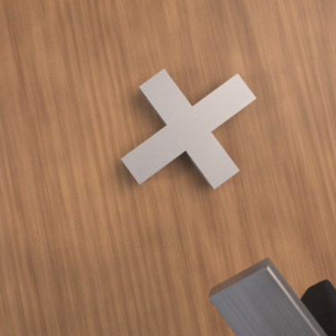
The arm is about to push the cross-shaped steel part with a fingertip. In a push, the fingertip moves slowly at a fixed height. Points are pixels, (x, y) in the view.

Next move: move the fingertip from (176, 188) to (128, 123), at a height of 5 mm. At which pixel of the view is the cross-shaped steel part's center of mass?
(187, 129)

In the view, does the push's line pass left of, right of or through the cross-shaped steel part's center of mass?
Left of it

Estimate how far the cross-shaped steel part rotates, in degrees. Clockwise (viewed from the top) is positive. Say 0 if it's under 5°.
48
